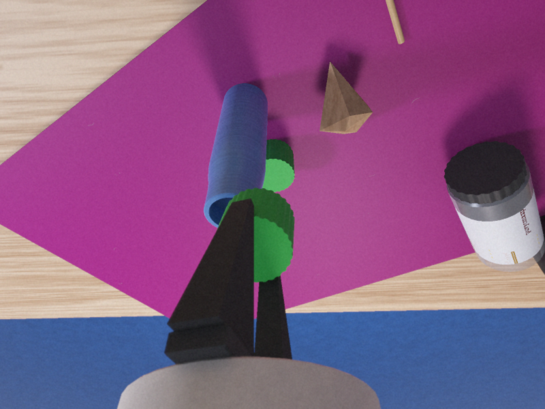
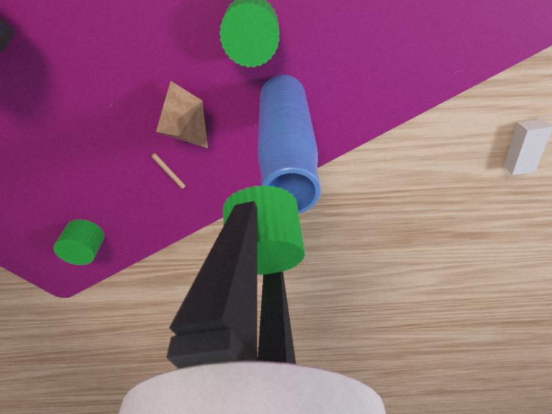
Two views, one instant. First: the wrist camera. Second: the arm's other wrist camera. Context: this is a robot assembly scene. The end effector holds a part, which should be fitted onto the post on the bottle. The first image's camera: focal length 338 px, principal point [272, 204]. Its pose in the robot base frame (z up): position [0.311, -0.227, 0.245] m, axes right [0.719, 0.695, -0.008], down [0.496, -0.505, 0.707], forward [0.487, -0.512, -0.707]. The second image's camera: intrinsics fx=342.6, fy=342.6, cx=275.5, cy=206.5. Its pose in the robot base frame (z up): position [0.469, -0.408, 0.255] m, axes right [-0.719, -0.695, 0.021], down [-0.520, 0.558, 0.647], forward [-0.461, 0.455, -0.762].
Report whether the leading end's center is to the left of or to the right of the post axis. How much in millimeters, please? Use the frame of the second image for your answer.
left, 16 mm
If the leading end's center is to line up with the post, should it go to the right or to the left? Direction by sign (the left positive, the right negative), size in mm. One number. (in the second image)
-16
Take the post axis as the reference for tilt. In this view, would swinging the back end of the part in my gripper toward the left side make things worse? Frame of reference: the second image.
No
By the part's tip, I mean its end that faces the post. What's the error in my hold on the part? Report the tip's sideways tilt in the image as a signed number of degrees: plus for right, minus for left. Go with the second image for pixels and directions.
-4°
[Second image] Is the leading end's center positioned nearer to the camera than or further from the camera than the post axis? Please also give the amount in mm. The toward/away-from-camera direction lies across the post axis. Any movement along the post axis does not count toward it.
further, 3 mm
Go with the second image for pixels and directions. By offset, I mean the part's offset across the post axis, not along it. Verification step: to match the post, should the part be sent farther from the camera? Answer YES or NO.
NO
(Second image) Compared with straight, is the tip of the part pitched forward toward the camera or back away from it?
The tip is pitched forward toward the camera.
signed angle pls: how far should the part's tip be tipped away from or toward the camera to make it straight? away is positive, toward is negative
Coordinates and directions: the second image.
+17°
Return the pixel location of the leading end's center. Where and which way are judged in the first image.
[259, 219]
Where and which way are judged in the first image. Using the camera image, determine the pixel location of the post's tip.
[231, 214]
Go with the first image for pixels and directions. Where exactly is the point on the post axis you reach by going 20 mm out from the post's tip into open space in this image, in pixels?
[228, 243]
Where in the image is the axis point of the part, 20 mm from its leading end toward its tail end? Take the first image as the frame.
[254, 241]
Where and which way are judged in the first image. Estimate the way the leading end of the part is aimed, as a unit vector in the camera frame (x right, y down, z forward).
[0.08, -0.47, 0.88]
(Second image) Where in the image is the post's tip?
[291, 193]
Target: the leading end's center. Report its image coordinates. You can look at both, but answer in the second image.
[260, 207]
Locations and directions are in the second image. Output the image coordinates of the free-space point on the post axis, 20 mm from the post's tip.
[293, 220]
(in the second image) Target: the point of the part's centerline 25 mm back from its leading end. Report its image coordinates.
[264, 253]
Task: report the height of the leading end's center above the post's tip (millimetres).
7 mm
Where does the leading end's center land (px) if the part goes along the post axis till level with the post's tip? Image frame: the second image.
[260, 198]
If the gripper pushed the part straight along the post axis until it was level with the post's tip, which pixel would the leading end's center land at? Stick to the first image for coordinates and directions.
[260, 209]
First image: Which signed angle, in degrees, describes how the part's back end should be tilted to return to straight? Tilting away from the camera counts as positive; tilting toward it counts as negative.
+16°
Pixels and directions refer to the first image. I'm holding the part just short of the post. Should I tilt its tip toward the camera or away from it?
Toward the camera.
